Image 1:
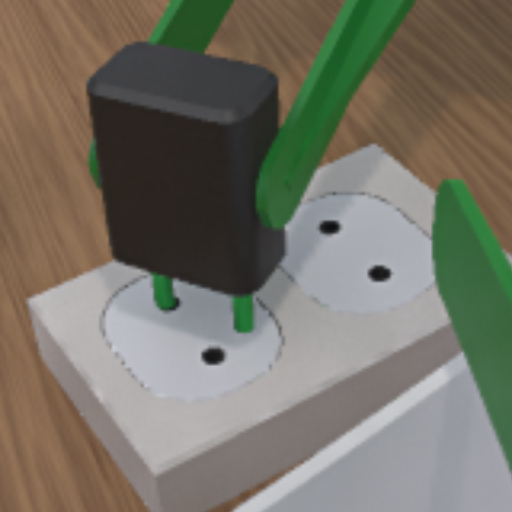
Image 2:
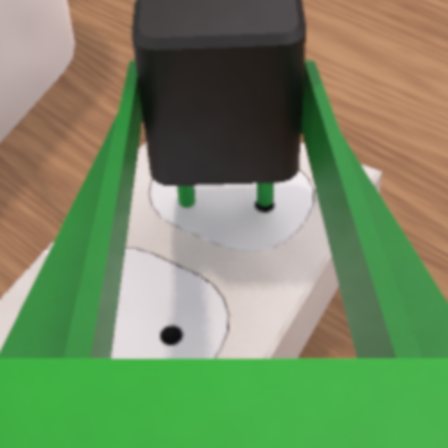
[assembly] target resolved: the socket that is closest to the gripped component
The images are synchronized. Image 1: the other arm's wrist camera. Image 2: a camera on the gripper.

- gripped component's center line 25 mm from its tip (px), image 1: (195, 221)
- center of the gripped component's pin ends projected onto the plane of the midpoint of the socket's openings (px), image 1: (204, 318)
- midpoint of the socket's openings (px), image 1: (190, 329)
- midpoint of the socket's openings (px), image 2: (230, 191)
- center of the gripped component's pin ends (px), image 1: (204, 316)
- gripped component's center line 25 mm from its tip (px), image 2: (222, 129)
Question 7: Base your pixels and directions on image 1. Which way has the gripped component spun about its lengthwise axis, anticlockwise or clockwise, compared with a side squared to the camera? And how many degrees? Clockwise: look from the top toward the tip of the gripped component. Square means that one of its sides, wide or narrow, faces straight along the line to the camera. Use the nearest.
32° clockwise
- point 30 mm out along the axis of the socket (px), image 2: (226, 99)
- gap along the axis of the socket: 0.7 mm
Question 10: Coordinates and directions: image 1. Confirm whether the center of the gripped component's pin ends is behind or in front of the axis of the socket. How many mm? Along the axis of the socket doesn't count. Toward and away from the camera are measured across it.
2.6 mm behind
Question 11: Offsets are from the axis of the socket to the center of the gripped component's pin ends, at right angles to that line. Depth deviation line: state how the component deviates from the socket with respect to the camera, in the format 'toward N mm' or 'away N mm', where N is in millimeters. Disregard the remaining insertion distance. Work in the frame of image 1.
away 2.6 mm
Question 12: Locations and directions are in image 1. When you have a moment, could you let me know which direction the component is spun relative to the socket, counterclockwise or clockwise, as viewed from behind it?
Counterclockwise
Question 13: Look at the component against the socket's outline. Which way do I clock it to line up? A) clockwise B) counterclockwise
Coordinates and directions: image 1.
A
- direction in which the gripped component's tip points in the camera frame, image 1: [0.10, 0.81, 0.59]
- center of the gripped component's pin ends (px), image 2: (225, 201)
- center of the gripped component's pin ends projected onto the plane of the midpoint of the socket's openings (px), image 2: (226, 203)
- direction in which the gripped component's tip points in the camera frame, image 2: [0.05, 0.75, 0.66]
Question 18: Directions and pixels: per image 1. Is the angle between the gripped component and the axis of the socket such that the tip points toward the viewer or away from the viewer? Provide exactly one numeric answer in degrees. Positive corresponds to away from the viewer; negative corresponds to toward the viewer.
-3
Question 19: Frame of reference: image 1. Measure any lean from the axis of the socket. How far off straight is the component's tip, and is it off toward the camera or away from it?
3°, toward the camera
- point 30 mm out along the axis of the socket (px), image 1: (175, 219)
